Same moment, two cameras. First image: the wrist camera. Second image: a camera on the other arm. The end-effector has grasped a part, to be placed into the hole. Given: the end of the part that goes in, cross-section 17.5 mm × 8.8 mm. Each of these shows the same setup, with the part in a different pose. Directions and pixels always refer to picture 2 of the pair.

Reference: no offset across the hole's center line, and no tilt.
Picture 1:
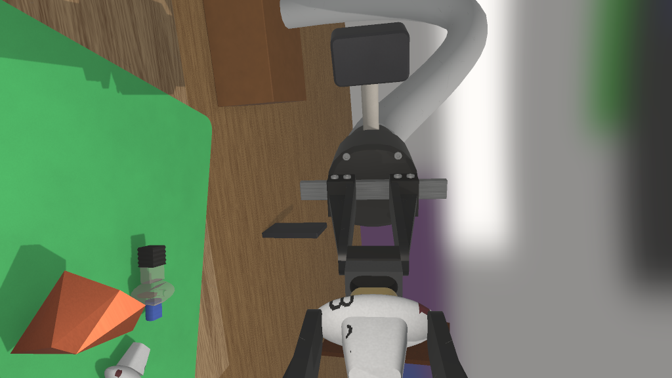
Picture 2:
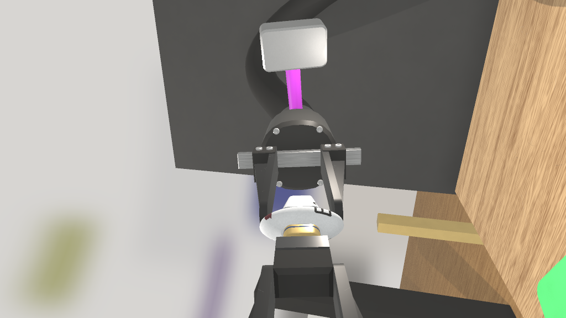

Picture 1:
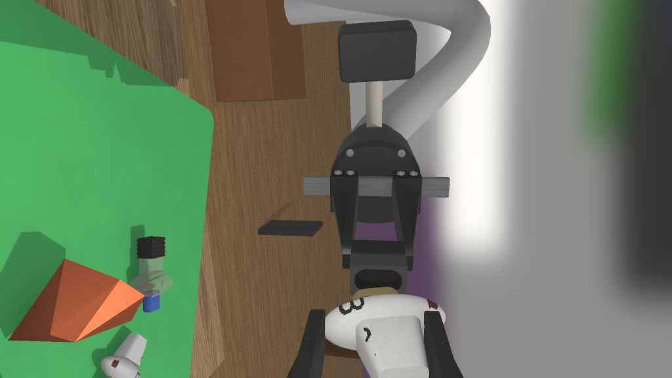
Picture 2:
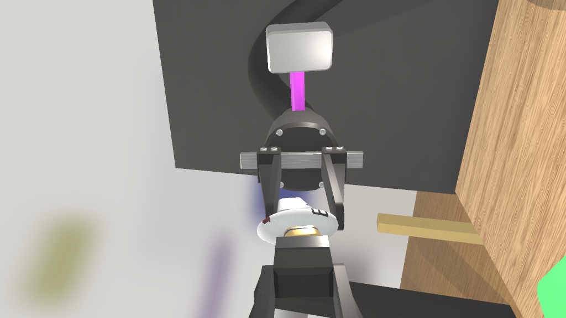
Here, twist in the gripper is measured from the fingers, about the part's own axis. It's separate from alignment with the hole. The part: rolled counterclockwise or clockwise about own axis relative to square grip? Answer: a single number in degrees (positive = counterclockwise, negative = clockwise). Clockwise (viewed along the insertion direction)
0

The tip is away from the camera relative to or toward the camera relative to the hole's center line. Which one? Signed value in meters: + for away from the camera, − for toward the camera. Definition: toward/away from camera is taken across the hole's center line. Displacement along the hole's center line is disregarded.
0.0019

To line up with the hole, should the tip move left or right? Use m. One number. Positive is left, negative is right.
0.0011

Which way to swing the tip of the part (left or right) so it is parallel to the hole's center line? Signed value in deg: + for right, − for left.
-10

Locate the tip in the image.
(304, 242)

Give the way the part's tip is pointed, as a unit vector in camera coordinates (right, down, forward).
[0.14, 0.29, -0.95]

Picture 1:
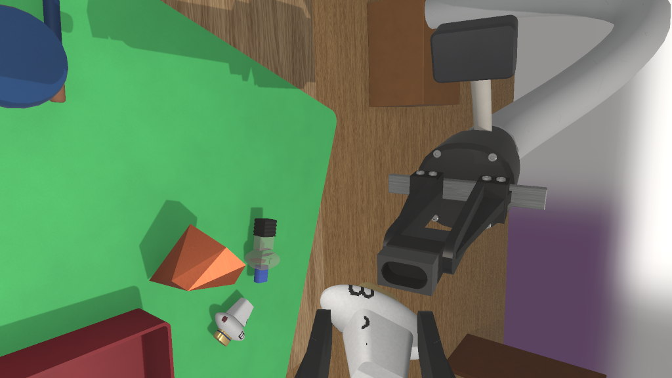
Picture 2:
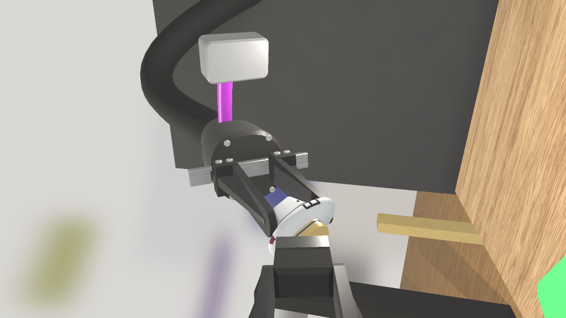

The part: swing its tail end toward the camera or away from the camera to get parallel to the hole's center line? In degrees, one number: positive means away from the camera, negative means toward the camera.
-1

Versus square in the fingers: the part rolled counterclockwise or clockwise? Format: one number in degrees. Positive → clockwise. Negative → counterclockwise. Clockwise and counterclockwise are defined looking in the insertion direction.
31

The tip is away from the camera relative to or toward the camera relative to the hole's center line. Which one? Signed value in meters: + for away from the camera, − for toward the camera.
0.0038

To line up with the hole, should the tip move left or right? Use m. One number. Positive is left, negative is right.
0.0058

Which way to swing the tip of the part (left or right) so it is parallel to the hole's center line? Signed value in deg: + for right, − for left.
-22

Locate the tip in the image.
(314, 239)

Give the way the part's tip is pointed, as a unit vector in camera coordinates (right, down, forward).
[0.34, 0.24, -0.91]

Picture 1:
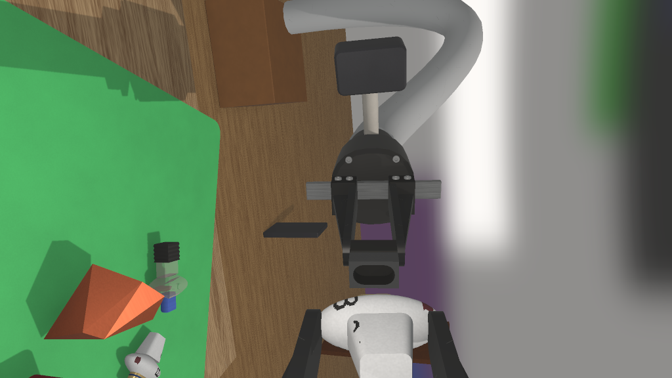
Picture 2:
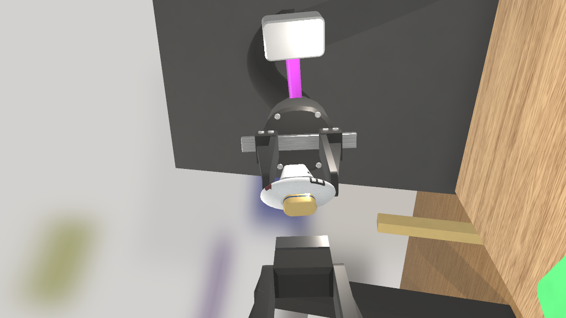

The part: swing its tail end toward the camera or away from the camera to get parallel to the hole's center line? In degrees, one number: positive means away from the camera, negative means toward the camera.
10

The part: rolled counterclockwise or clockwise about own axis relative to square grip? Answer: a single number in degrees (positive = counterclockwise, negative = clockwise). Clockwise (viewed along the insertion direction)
0

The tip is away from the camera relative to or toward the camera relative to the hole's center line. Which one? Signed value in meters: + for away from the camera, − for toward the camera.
-0.0049

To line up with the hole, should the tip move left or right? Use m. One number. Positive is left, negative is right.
-0.0003

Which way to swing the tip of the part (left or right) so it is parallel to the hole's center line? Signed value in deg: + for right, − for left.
-4

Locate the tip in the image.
(300, 209)

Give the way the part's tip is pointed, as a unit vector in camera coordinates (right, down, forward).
[0.04, 0.45, -0.89]

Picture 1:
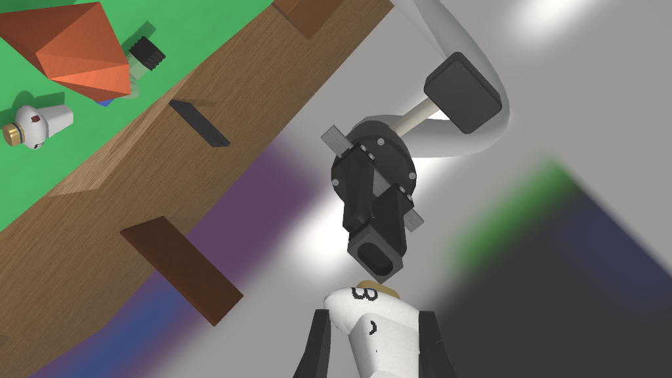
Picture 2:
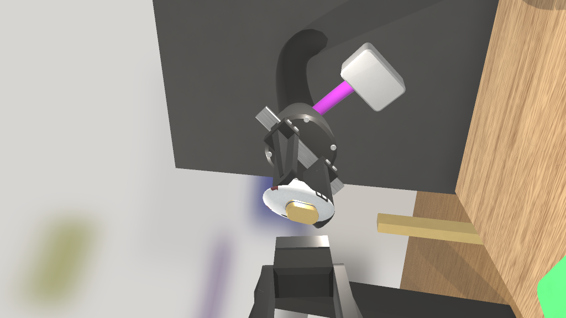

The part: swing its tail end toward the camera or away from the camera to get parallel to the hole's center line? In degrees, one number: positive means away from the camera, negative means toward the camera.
0

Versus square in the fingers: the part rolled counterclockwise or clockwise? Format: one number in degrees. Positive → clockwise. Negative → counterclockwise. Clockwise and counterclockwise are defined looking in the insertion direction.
29

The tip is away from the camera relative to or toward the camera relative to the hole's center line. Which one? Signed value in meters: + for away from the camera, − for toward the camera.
-0.0014

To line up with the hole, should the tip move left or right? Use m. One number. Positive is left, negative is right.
0.0010

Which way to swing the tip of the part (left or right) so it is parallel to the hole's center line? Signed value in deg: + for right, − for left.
-7

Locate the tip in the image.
(302, 215)

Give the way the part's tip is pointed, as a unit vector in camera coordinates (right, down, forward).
[0.09, 0.29, -0.95]
